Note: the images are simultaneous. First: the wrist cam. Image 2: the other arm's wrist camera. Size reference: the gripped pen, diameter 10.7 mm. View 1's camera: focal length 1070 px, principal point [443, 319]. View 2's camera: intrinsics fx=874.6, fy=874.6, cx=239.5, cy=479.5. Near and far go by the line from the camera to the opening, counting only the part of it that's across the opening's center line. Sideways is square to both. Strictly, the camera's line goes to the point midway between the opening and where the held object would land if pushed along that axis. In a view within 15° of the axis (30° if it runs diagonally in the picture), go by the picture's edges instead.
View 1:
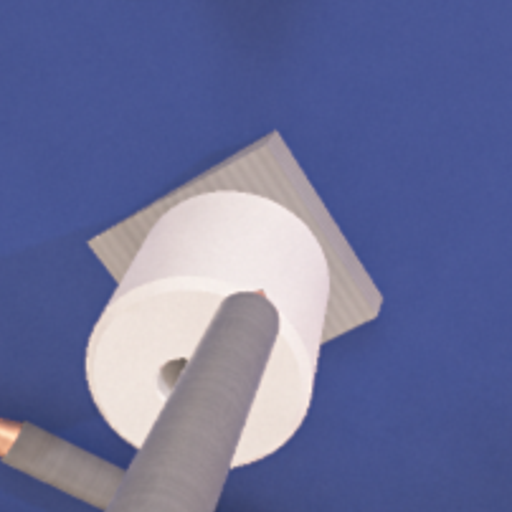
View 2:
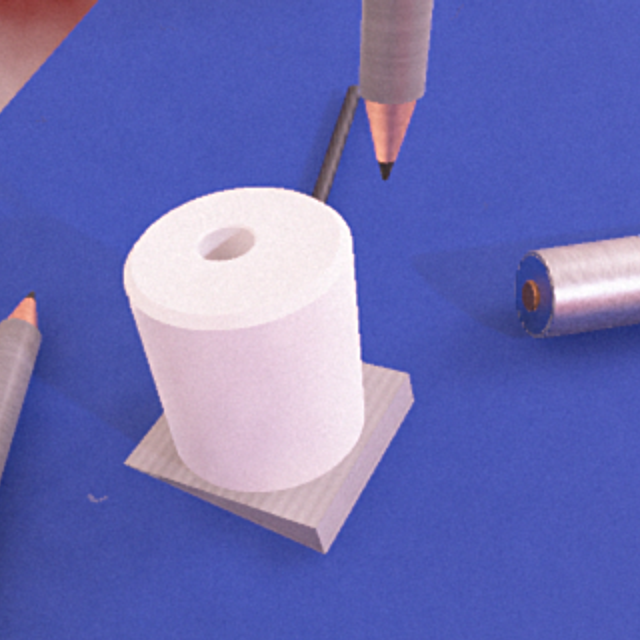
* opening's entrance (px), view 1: [185, 384]
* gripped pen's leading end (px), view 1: [261, 292]
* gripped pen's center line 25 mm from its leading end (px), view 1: [237, 344]
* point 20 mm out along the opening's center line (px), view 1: [163, 442]
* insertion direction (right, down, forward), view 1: [-0.02, -0.46, 0.89]
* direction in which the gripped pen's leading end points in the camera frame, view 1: [-0.01, -0.34, 0.94]
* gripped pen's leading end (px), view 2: [385, 179]
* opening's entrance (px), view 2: [225, 241]
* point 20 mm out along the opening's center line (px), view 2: [205, 143]
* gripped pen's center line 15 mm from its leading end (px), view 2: [391, 91]
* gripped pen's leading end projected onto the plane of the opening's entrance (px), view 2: [386, 225]
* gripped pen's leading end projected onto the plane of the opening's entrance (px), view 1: [268, 269]

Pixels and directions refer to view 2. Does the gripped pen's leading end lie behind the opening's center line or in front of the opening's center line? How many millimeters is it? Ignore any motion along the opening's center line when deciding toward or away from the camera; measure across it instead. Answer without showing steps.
2.6 mm in front

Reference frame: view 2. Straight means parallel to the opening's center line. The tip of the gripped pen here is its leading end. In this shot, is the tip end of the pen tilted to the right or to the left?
It's tilted to the left.

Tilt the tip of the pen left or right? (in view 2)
Right

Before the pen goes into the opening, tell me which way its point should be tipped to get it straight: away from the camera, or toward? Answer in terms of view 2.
Away

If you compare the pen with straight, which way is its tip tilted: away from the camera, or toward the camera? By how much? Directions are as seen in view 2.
Toward the camera, 4 degrees
